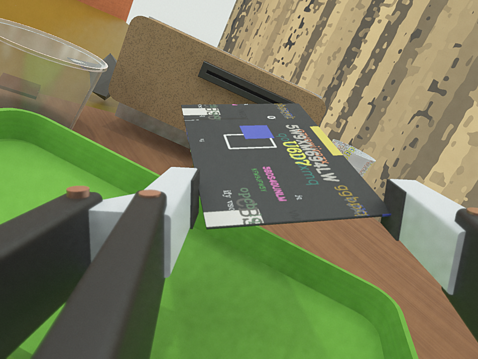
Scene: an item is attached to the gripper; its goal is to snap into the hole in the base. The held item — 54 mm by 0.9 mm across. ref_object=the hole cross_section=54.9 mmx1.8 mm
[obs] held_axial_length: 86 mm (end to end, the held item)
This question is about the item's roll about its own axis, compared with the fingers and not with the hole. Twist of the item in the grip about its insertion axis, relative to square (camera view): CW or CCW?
CW
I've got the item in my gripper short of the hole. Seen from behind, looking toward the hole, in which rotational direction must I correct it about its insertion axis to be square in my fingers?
Counter-clockwise
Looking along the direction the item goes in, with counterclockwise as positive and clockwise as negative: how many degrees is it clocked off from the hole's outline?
21.3°
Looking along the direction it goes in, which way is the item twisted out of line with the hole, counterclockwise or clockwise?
It's twisted 21.3° counterclockwise out of line.
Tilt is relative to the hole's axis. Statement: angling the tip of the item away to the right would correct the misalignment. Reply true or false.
true
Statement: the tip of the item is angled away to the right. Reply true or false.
false
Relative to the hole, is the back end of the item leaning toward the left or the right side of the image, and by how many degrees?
Toward the right side, 14.0 degrees
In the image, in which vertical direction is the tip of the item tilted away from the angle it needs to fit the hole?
Up
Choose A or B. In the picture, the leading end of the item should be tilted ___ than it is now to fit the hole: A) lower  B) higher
A
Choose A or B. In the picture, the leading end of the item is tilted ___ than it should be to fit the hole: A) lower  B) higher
B
